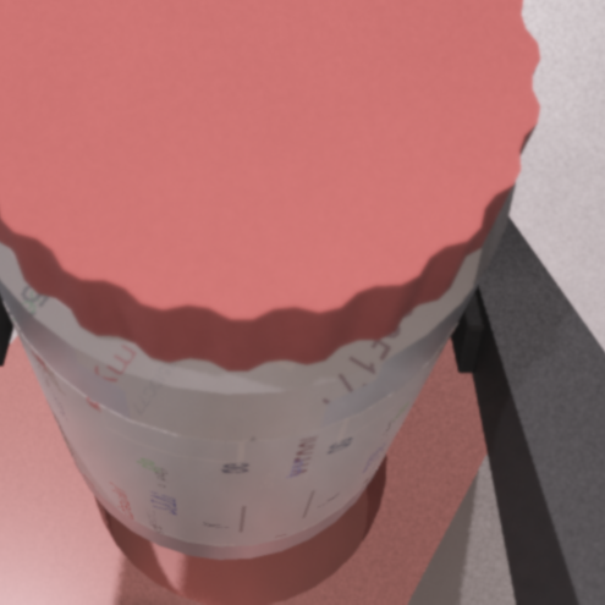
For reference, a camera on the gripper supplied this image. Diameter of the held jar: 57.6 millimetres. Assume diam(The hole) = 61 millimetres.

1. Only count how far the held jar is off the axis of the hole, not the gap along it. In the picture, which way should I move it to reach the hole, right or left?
right

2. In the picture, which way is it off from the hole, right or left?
left

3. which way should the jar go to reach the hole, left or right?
right
